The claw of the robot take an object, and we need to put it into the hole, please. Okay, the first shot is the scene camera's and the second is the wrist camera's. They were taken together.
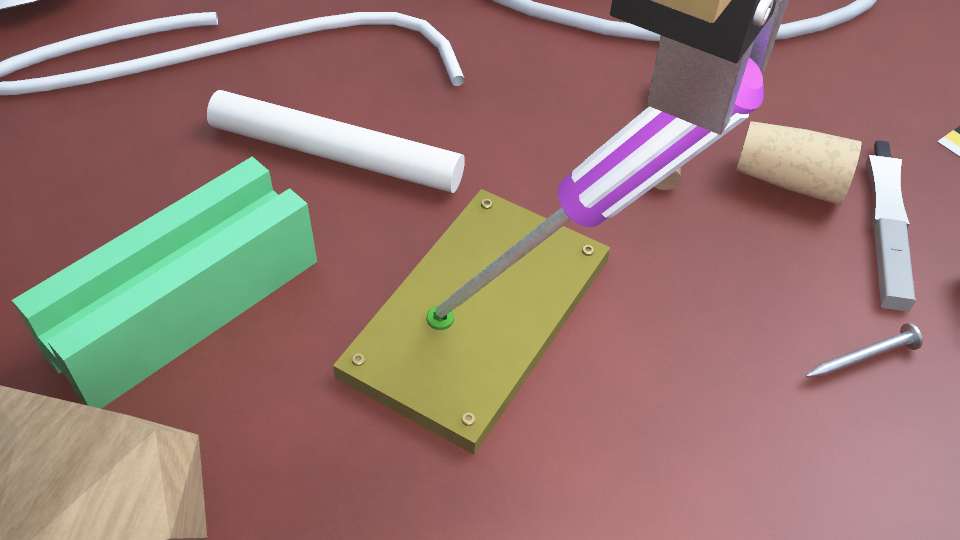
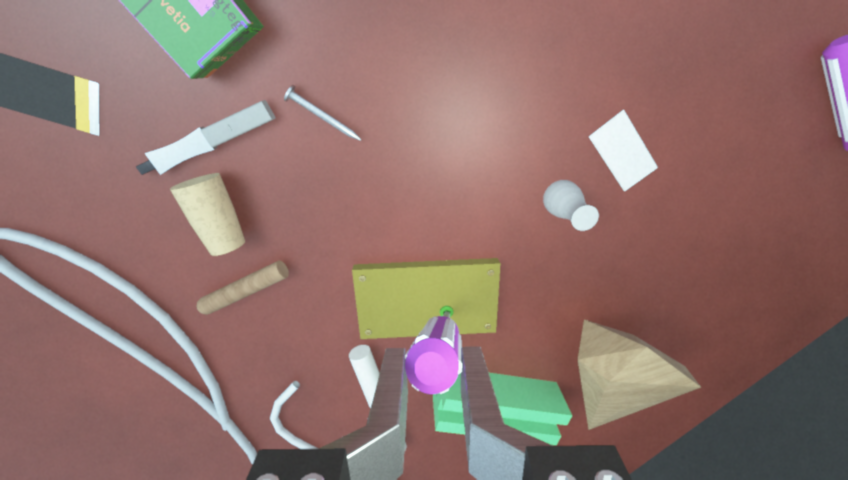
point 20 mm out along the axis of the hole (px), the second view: [450, 334]

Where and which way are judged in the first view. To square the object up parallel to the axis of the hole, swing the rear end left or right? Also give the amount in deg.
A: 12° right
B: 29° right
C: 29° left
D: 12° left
C

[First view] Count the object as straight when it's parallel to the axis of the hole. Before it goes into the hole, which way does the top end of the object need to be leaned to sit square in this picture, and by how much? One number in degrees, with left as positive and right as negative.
29°
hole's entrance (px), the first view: [440, 315]
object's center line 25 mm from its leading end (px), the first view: [481, 280]
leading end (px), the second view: [446, 314]

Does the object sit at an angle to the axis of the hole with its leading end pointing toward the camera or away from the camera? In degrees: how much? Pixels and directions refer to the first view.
12° away

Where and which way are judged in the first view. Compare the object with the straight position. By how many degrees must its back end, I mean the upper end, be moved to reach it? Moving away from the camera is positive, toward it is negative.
+12°
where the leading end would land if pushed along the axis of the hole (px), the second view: [446, 313]
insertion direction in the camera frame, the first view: [-0.02, 0.63, 0.78]
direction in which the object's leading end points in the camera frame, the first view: [-0.51, 0.40, 0.76]
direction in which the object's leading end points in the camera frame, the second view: [0.09, 0.09, 0.99]
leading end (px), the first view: [440, 312]

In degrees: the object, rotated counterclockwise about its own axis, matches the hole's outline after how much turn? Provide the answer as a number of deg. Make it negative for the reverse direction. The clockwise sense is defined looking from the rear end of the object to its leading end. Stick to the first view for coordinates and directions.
-16

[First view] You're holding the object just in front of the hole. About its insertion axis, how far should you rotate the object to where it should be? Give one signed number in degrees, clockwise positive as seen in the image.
+16°
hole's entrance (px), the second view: [446, 313]
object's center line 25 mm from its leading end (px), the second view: [445, 319]
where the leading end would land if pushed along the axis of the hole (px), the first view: [440, 315]
